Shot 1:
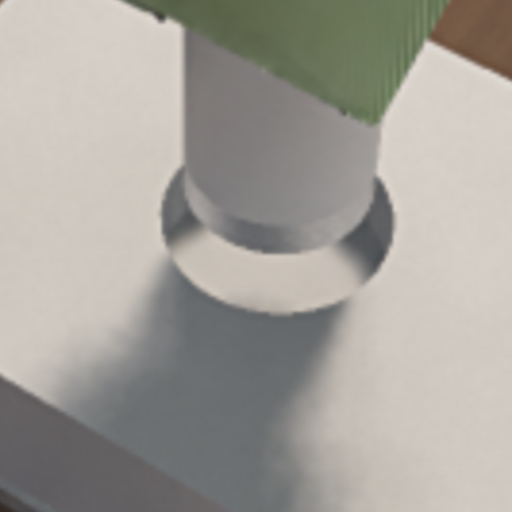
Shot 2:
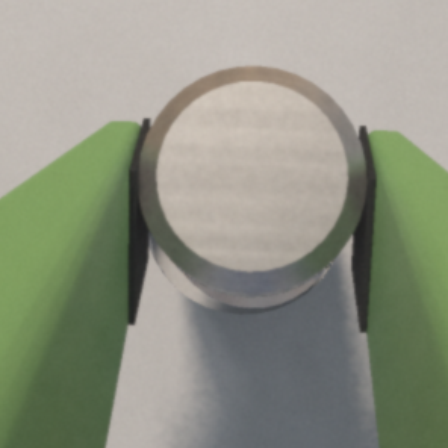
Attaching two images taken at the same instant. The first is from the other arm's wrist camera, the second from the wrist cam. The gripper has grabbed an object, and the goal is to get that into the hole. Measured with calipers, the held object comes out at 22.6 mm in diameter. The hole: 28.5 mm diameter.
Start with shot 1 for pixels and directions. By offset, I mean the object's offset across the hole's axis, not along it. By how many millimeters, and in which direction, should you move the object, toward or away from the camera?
3 mm away from the camera
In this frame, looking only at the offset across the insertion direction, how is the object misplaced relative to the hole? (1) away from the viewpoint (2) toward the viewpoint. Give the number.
2
